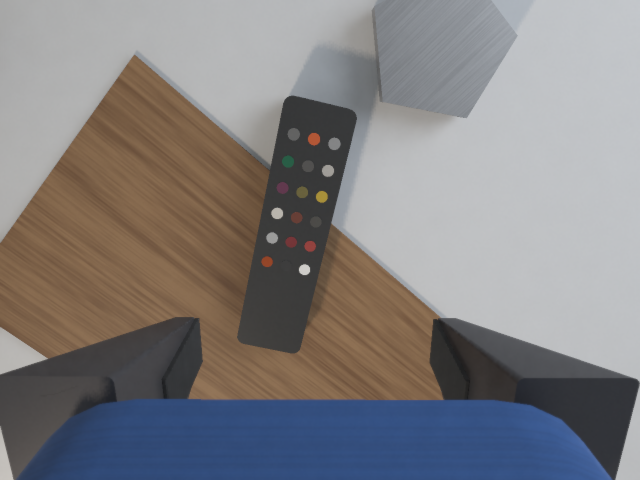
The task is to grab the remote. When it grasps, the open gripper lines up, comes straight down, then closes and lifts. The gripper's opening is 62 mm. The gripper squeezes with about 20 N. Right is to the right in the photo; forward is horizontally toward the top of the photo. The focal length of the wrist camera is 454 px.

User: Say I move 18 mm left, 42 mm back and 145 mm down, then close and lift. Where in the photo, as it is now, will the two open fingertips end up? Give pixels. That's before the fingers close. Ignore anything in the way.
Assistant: [235, 279] and [338, 279]

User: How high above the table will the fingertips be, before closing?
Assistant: 31 mm

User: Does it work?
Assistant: No.
